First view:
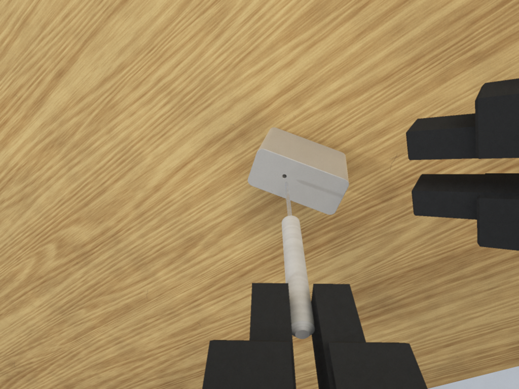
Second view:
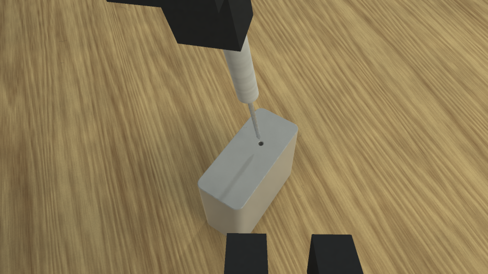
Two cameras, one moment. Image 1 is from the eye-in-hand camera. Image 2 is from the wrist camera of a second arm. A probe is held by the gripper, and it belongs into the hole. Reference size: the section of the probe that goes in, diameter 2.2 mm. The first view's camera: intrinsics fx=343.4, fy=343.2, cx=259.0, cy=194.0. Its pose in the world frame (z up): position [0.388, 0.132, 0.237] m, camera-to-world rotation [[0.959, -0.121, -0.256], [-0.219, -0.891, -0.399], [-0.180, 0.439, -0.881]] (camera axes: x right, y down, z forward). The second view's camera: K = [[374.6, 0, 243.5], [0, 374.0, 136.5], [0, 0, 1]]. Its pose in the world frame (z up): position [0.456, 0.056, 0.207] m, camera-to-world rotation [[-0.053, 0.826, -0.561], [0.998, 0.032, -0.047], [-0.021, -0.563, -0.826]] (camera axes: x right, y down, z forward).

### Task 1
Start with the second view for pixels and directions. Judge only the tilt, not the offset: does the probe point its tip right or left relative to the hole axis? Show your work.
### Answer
Tip at (259, 139)
50 mm back along its center line: (244, 81)
If it were straight, that would be at (261, 66)
The difference has a component of 15.9 px left
At about 2.64 px/mm, that's 15.9 / 2.64 = 6.0 mm
Its back end leans asin(6.0 / 50) = 7° that way, so its tip points right
Final answer: right

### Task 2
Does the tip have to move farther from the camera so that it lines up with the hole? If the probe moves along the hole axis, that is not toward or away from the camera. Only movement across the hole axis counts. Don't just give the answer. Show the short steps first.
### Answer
The second view: tip at (259, 139), hole at (260, 143)
The first view: tip at (286, 181), hole at (284, 176)
Let g be the gap along the axis, d the offset away from the second view's camera, and s the offset to the right in the second view
s ≈ -0.8 mm
In the second view it looks 2.0 mm out along the axis: 0.55 g + 0.84 d = 2.0
In the first view it looks 1.9 mm across the axis (right is positive): -0.9 d - 0.45 s = 1.9
Solving: g = 6.2 mm, d = -1.7 mm
Final answer: yes

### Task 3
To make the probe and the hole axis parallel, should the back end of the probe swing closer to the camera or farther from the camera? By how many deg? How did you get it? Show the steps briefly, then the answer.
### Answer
Tip at (259, 139)
50 mm back along its center line: (244, 81)
If it were straight, that would be at (261, 66)
The difference has a component of 13.5 px closer to the camera
At about 1.93 px/mm, that's 13.5 / 1.93 = 7.0 mm
Its back end leans asin(7.0 / 50) = 8° that way, so its tip points farther from the camera
Final answer: farther, 8 degrees

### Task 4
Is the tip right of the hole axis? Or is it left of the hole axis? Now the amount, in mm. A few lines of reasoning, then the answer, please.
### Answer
Tip at (259, 139), hole at (260, 143)
Gap along the axis ≈ 6.3 mm
Pushed straight in, it lands at (259, 146)
Its miss has a component of 1.5 px left
Scale that way ≈ 1.97 px/mm
Offset = 1.5 / 1.97 = 0.8 mm
Final answer: left, 0.8 mm
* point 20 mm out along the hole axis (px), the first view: (280, 190)
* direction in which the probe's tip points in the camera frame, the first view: [0.02, -0.52, 0.85]
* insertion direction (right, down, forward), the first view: [0.18, -0.44, 0.88]
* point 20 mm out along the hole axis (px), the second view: (261, 119)
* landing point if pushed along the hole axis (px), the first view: (287, 177)
